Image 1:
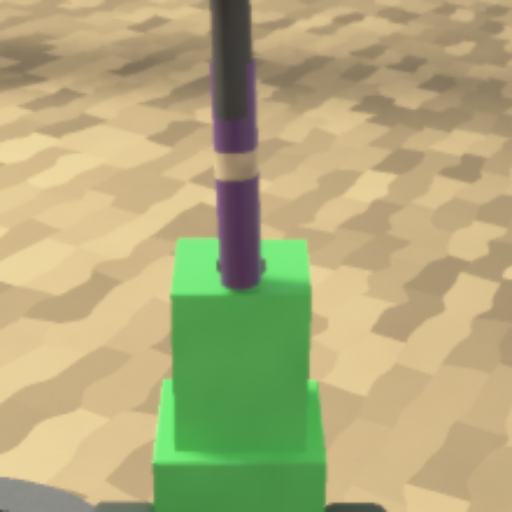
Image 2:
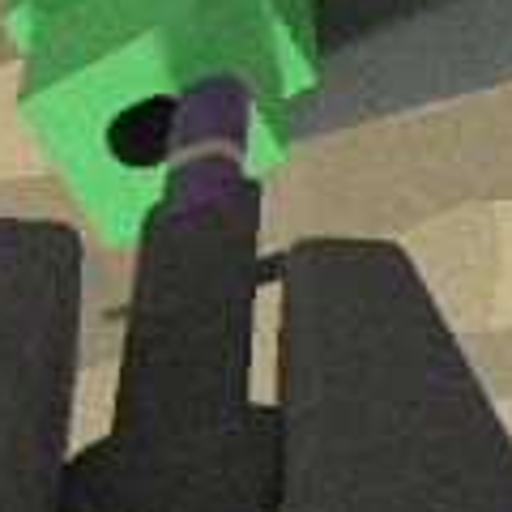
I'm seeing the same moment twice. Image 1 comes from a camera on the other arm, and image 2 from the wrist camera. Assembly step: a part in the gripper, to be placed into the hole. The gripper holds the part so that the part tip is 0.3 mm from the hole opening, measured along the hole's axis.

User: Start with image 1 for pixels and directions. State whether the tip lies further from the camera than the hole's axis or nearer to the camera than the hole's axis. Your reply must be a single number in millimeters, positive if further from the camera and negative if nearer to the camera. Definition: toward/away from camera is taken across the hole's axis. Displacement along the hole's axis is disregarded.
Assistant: -3.8

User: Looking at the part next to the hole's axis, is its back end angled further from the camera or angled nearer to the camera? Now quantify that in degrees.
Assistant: further, 4°

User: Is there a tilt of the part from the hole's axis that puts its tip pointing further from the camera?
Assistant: no

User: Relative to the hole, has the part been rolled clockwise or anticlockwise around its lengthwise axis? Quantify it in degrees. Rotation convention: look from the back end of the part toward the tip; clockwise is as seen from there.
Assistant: clockwise, 7°

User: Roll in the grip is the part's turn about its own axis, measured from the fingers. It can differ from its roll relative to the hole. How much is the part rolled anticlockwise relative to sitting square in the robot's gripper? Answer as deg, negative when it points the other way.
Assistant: 26

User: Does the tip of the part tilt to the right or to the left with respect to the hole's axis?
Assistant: right

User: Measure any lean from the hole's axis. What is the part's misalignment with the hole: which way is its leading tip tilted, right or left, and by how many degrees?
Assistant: Right, 3 degrees

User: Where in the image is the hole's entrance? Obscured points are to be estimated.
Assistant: (241,265)

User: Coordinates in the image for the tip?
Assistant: (241,280)

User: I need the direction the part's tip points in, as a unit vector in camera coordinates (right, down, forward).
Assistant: [0.05, 0.87, 0.49]

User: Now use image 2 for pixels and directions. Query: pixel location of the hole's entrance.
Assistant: (150,132)

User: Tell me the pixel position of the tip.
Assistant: (212,100)

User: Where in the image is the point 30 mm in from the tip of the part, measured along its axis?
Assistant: (177,424)

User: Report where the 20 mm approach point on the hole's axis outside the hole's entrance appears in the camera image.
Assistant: (133,304)

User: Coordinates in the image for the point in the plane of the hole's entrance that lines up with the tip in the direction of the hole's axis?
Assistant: (212,98)

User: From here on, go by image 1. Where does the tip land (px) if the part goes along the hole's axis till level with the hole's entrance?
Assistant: (241,285)
